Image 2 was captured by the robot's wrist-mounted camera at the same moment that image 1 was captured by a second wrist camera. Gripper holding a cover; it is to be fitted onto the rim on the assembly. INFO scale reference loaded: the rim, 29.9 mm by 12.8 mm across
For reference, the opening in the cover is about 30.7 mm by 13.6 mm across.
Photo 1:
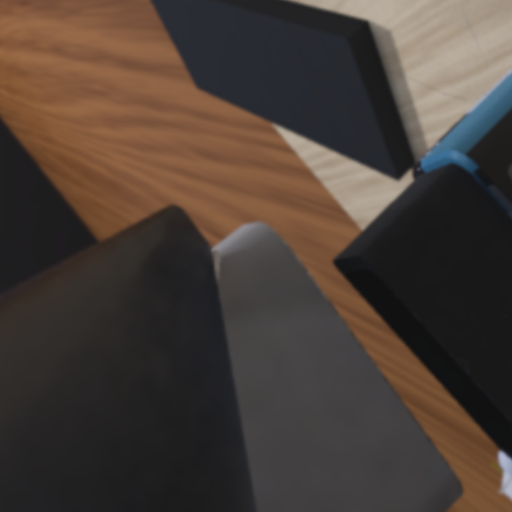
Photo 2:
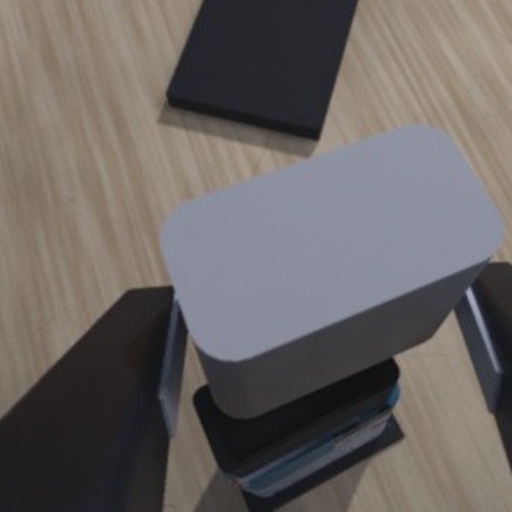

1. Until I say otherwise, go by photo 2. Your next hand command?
Tilt the cover's rear end 4.8° left and 2.4° down in the image, pivoting on its leading end. Roll it 3.4° counterclockwise, as seen from its rear end. Shift the cover 3.2 mm left and 8.4 mm down in the image. Then slide it straight on.

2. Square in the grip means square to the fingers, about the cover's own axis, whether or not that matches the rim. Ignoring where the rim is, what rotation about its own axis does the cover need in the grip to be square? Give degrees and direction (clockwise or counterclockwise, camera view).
19.2° clockwise

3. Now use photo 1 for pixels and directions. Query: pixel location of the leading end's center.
(345, 349)

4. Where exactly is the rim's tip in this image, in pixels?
(439, 363)

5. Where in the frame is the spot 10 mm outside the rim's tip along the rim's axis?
(375, 433)

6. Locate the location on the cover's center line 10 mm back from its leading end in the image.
(277, 407)

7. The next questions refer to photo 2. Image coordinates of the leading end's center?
(316, 319)

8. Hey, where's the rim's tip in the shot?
(296, 385)

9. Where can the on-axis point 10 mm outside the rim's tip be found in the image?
(293, 372)

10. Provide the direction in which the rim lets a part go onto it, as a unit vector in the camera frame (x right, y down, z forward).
[0.05, 0.48, 0.88]

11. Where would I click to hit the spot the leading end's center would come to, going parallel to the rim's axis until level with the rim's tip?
(317, 329)

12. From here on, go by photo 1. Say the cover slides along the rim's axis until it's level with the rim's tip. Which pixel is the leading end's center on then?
(378, 314)

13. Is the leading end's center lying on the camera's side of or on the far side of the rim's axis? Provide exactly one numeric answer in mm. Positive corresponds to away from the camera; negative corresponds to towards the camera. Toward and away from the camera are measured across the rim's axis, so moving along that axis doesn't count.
3.9

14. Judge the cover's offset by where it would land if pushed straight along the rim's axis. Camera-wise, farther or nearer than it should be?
Farther
